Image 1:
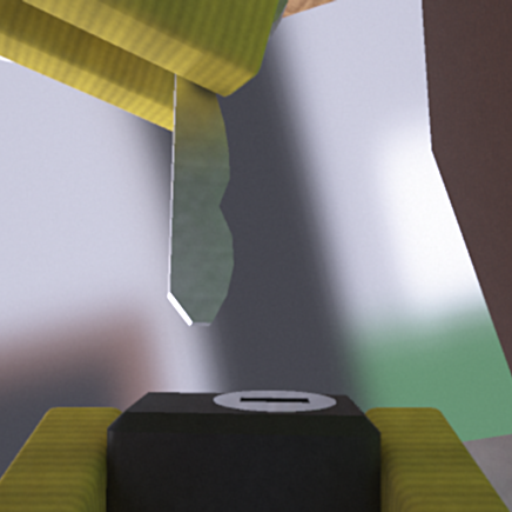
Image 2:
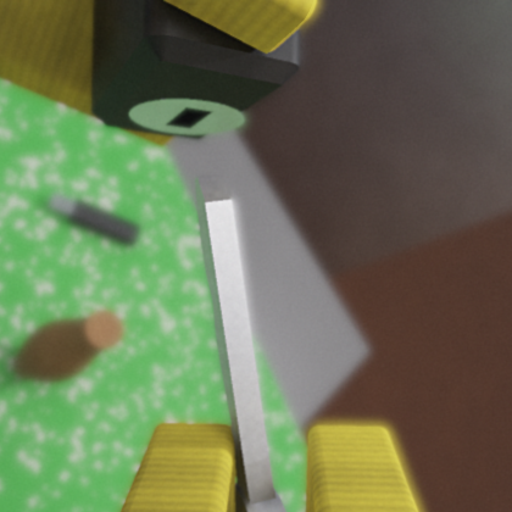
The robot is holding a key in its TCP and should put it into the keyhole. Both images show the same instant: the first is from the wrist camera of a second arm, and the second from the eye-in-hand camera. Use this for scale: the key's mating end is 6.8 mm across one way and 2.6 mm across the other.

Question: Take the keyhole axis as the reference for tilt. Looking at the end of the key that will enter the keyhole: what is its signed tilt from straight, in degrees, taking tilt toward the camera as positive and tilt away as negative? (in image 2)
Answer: 3°
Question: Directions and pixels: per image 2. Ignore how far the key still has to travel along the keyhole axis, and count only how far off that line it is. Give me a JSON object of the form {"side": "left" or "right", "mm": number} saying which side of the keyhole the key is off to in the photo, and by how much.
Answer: {"side": "right", "mm": 2.2}
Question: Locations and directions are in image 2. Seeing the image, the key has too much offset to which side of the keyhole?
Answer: The right
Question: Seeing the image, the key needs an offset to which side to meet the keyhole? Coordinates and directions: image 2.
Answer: The left
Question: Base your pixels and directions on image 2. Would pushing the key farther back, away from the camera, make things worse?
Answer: No
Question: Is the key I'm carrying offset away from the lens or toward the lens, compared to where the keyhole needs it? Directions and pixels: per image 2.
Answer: It's offset toward the lens.
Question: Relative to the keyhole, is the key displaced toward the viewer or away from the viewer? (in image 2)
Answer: Toward the viewer
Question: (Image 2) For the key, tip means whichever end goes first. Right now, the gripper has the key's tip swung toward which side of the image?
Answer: Left
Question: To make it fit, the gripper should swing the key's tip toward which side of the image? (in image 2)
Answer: Right
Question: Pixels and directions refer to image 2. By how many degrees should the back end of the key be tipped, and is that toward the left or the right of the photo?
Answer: 9°, toward the left.
